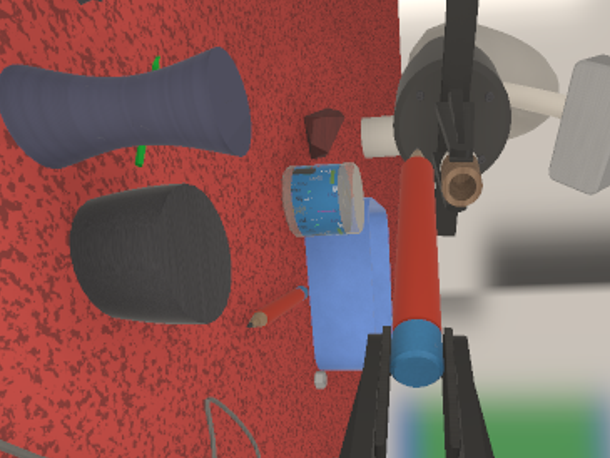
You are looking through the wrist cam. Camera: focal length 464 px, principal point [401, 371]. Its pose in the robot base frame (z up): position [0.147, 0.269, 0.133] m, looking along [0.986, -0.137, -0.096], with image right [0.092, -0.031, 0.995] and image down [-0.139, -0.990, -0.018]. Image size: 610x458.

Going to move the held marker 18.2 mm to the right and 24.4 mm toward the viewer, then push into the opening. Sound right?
Not yet. That move goes the wrong way. Tilt the held marker's back end 3° toward the viewer, pivoting on its leading end. Shift the held marker 18.2 mm to the right and 24.4 mm away from the viewer. Then guide it straight in.
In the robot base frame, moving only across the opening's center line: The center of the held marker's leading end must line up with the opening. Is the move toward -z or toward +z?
+z
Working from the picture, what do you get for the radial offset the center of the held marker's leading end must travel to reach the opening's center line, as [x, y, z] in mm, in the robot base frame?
[14.3, -18.5, 19.5]
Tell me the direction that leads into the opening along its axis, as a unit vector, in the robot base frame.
[0.80, 0.60, -0.02]
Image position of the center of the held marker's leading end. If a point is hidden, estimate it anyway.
[417, 149]
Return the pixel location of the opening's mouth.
[462, 187]
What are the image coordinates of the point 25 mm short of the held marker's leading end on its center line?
[417, 176]
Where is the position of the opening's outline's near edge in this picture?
[461, 173]
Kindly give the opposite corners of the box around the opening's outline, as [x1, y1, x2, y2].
[448, 173, 476, 200]
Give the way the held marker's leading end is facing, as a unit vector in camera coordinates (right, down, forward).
[0.02, -0.74, 0.68]
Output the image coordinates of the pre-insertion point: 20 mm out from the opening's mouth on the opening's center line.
[465, 206]
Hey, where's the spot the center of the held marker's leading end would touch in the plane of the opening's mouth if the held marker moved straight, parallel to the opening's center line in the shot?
[417, 136]
